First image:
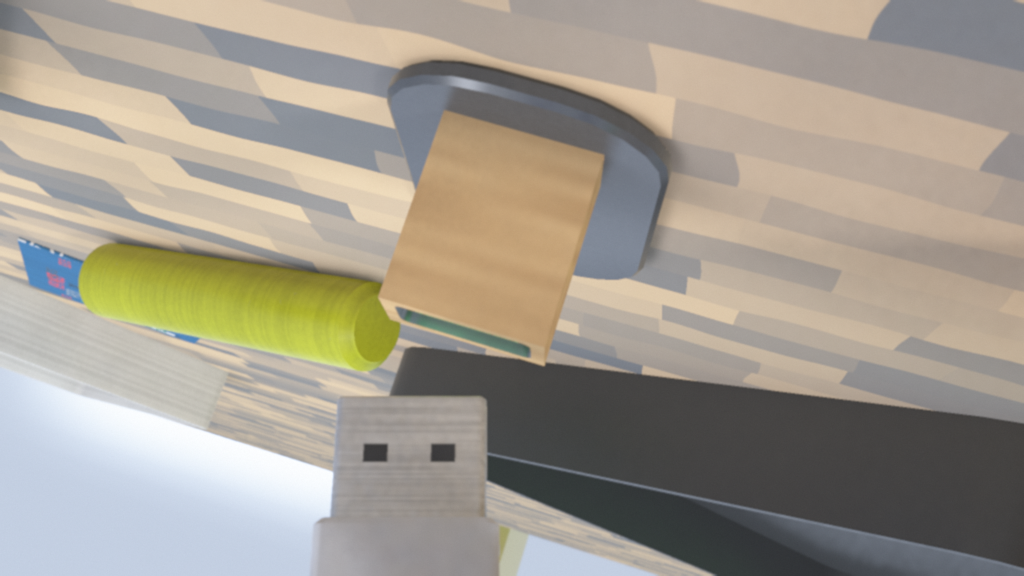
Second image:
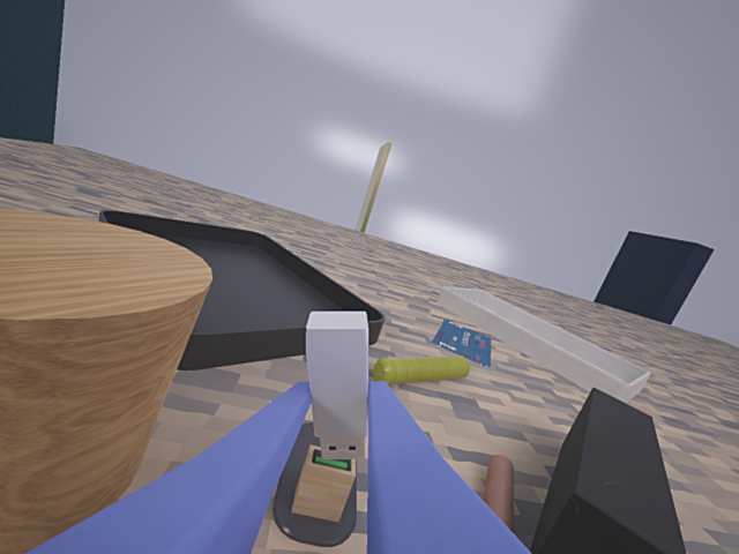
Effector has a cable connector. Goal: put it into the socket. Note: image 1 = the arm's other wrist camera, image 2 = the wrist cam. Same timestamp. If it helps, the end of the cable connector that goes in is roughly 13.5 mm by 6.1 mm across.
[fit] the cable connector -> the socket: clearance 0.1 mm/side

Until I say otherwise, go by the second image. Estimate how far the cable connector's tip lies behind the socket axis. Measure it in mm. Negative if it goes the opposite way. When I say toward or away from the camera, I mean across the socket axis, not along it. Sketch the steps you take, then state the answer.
The second image: leading end at [343, 451], socket at [332, 460]
The first image: leading end at [413, 406], socket at [463, 332]
Let g be the gap along the axis, d the offset away from the second image's camera, and s the offset to the right in the second image
s ≈ 2.6 mm
In the second image it looks 3.5 mm out along the axis: 0.74 g + 0.67 d - 0.01 s = 3.5
In the first image it looks 7.9 mm out along the axis: 0.98 g + 0.19 d - 0.01 s = 7.9
Solving: g = 9.0 mm, d = -4.7 mm
So: -4.7

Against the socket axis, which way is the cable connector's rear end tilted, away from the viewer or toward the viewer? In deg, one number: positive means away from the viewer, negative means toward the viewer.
-15

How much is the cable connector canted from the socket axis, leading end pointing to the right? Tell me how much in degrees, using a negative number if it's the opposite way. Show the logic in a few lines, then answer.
Leading end at [343, 451]
30 mm back along its center line: [340, 378]
If it were straight, that would be at [372, 370]
The difference has a component of 26.9 px to the left
At about 3.47 px/mm, that's 26.9 / 3.47 = 7.8 mm
Its rear end leans asin(7.8 / 30) = 15° that way, so its leading end points to the right
So: 15

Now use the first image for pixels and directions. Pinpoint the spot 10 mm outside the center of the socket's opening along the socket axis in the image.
[431, 429]

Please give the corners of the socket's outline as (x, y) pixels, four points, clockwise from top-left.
[393, 304], [530, 346], [531, 359], [401, 320]

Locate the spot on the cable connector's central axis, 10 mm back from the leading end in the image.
[409, 513]

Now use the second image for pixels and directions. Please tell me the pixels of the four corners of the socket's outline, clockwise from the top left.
[313, 448], [351, 457], [351, 472], [311, 462]

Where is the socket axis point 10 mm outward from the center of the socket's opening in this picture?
[340, 436]

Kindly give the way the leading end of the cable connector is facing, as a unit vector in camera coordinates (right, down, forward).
[0.00, 0.90, 0.44]

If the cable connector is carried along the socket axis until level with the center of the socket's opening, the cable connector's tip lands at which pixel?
[335, 473]

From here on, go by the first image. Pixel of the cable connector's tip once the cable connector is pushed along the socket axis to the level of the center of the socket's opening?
[444, 316]
